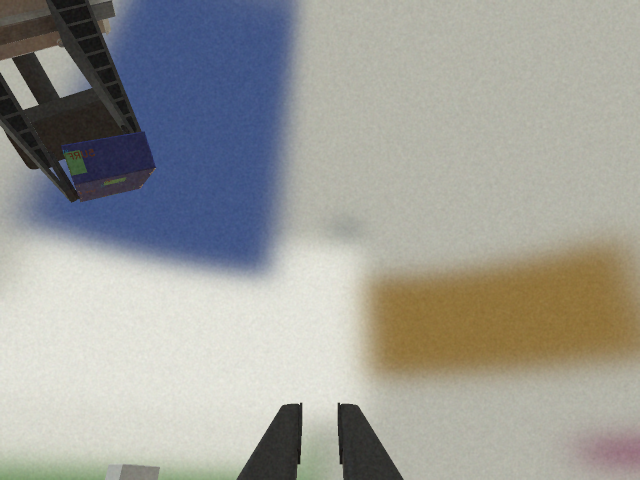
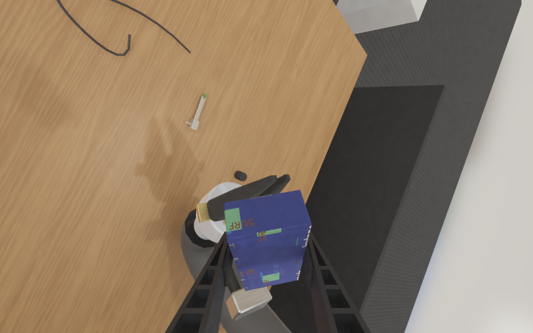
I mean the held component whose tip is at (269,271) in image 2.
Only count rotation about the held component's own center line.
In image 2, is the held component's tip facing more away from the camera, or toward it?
away

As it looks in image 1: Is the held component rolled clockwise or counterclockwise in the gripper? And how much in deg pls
clockwise, 11°

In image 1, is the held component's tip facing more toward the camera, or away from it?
toward
